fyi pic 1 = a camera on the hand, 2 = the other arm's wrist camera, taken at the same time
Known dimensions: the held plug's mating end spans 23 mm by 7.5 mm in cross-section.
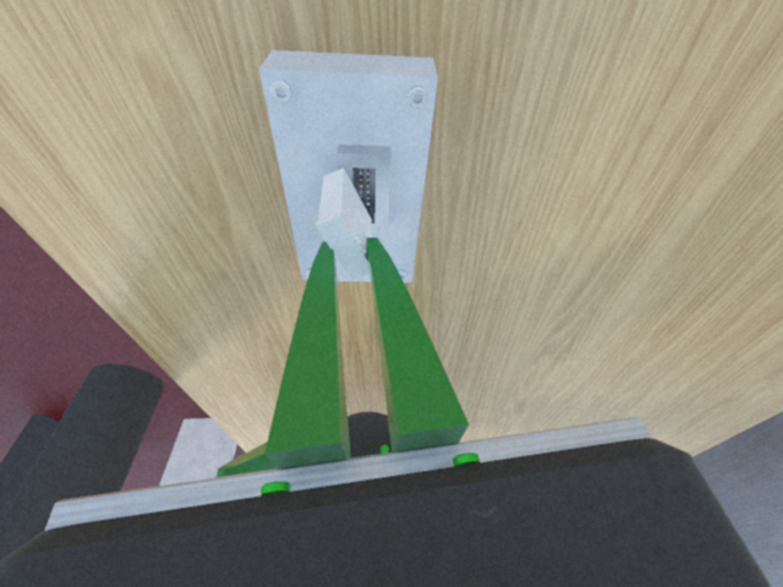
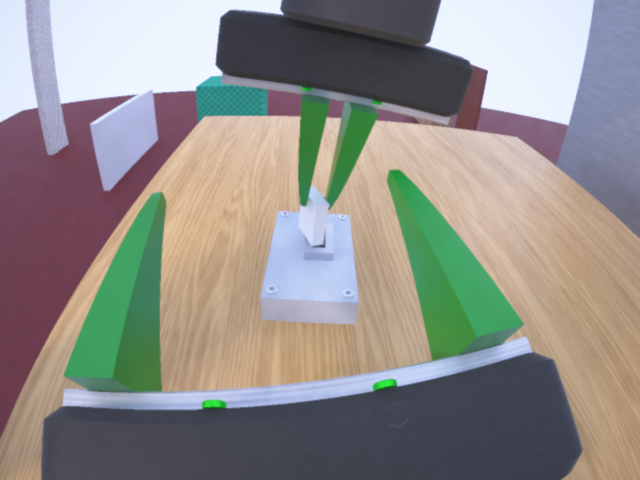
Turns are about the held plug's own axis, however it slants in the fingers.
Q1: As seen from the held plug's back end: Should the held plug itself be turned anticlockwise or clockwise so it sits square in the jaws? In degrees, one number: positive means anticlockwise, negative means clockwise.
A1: -22
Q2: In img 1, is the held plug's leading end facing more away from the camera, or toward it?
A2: away
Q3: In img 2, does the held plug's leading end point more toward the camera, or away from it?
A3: away
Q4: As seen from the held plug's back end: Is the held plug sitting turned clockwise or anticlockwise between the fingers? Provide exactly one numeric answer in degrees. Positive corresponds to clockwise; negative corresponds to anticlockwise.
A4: -22
